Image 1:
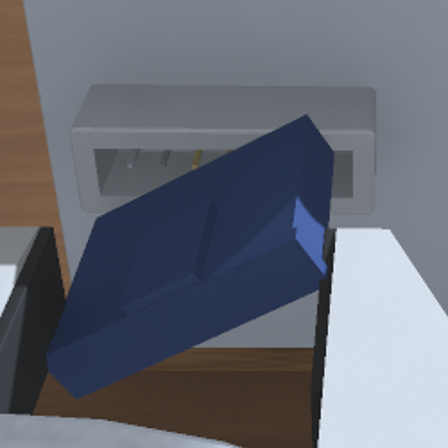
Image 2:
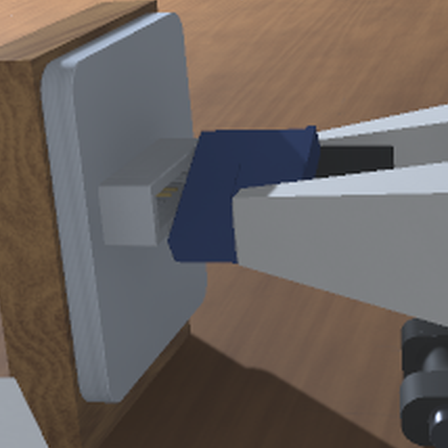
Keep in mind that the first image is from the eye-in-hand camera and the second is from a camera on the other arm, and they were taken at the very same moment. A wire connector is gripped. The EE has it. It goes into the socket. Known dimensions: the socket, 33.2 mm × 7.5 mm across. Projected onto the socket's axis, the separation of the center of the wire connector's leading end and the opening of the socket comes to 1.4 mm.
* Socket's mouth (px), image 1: [225, 173]
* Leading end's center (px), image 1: [214, 184]
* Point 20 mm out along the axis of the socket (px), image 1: [203, 273]
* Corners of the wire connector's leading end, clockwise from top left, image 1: [96, 216], [307, 112], [334, 151], [127, 251]
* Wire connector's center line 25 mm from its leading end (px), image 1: [183, 315]
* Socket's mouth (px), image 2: [183, 189]
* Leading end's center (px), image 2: [187, 194]
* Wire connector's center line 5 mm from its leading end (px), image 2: [209, 194]
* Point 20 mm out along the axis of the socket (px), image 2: [272, 189]
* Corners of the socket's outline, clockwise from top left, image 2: [155, 195], [205, 152], [208, 183], [159, 229]
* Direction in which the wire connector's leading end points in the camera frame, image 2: [-0.95, -0.01, 0.32]
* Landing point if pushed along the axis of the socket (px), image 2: [181, 194]
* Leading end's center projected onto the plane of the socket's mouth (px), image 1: [215, 178]

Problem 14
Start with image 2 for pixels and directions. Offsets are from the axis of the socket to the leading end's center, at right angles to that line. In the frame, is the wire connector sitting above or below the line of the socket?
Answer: Below

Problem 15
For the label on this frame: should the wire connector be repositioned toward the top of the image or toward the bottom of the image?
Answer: Top

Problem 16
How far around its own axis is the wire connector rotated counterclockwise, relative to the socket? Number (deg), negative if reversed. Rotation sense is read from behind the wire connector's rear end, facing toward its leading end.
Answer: 30.3

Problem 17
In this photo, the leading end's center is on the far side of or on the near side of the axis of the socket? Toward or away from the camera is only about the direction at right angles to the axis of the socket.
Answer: Near side

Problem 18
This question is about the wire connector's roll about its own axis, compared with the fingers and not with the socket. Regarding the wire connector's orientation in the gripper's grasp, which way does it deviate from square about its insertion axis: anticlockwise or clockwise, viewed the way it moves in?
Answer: Anticlockwise
